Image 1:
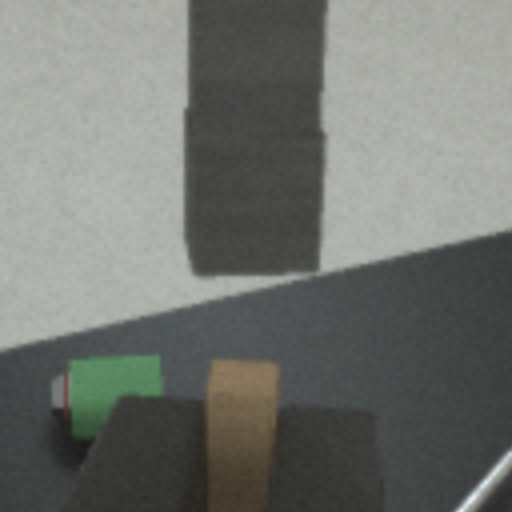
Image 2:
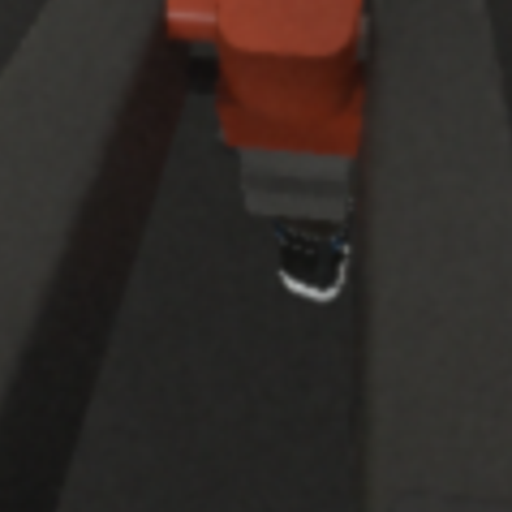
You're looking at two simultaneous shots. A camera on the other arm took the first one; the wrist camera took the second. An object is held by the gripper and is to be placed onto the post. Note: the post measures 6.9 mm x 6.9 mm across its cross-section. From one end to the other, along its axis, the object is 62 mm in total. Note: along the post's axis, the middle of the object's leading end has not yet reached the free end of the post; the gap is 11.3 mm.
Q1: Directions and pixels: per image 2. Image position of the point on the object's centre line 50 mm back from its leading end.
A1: (290, 41)
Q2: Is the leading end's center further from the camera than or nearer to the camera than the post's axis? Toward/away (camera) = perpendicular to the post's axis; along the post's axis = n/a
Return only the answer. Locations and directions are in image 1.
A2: further
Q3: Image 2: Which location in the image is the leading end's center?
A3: (299, 166)
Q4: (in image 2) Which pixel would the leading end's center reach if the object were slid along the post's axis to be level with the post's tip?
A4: (301, 184)
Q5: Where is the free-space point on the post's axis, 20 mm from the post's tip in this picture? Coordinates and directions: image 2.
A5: (310, 104)
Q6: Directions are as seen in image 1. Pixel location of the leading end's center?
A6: (248, 253)
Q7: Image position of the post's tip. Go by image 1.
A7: (243, 377)
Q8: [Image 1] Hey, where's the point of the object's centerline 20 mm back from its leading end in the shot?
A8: (253, 59)
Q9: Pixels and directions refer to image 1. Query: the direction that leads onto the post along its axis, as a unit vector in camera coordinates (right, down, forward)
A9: [-0.02, 0.93, 0.38]
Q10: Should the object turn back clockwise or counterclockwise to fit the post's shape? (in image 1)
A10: clockwise
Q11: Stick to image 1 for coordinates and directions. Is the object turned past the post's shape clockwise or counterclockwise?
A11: counterclockwise
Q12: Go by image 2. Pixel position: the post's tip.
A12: (311, 143)
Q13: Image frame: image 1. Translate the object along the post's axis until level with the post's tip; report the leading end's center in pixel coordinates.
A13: (246, 351)
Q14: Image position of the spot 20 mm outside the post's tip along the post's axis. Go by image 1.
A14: (248, 190)
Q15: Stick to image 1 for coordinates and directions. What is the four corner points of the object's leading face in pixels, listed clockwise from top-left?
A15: (182, 233), (298, 230), (321, 275), (192, 278)
